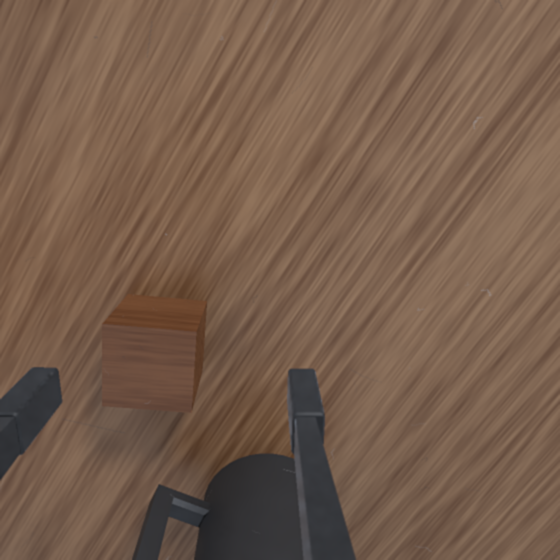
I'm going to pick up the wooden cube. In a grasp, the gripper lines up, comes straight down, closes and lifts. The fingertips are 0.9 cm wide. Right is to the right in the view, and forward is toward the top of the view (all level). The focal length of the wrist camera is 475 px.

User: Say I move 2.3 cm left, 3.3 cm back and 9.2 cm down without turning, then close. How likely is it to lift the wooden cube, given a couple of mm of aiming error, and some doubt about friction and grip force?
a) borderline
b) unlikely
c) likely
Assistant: c

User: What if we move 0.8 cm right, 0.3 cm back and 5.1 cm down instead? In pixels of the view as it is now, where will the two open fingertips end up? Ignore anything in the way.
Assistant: (135, 326) and (301, 327)

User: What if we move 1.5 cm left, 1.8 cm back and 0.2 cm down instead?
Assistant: (22, 435) and (238, 434)

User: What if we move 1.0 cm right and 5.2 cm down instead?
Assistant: (141, 319) and (307, 320)

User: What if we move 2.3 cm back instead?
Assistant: (71, 453) and (287, 453)
